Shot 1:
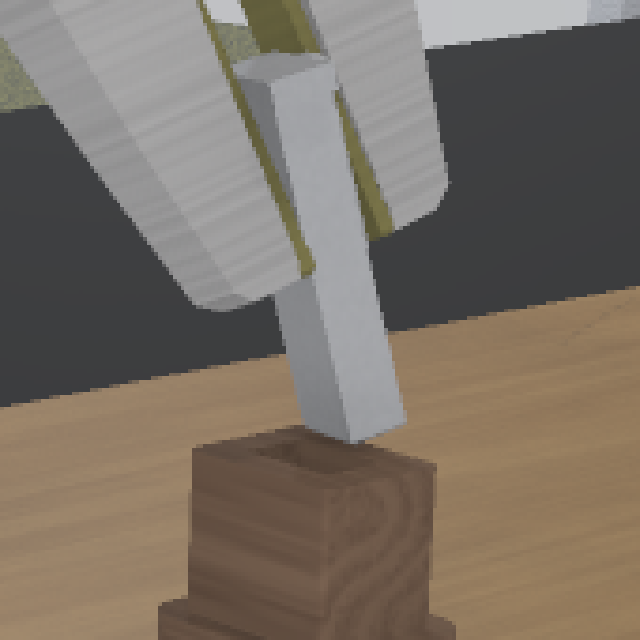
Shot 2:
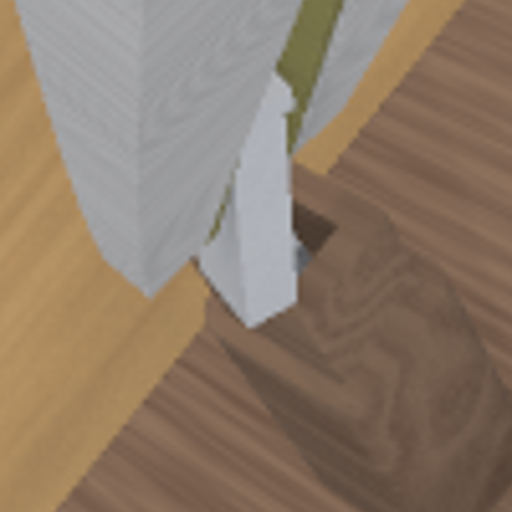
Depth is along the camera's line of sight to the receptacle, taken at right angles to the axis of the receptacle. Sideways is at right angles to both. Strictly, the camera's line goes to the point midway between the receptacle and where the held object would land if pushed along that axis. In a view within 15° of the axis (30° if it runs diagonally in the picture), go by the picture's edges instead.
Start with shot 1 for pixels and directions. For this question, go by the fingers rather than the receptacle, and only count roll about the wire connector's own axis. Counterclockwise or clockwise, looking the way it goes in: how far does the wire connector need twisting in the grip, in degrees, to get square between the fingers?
counterclockwise, 17 degrees
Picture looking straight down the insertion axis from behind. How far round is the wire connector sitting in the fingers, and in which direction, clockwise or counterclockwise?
17° clockwise
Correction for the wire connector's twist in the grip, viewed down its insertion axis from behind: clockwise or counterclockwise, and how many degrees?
Counterclockwise 17°
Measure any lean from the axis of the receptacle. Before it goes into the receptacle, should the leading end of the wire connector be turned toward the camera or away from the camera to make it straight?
toward
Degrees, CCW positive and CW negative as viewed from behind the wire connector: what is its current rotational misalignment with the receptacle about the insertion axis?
-16°
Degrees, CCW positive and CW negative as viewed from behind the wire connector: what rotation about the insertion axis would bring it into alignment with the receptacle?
16°
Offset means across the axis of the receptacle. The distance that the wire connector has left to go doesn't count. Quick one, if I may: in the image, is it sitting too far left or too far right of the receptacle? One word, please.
right
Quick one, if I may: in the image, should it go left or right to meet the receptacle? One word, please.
left
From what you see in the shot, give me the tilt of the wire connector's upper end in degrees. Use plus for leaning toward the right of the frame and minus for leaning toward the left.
-15°
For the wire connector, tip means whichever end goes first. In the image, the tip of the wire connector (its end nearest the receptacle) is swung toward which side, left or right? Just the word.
right
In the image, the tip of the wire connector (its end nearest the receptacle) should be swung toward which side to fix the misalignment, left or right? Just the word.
left
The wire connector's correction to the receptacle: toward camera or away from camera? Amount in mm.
Toward camera, 5 mm.
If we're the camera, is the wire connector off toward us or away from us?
away from us
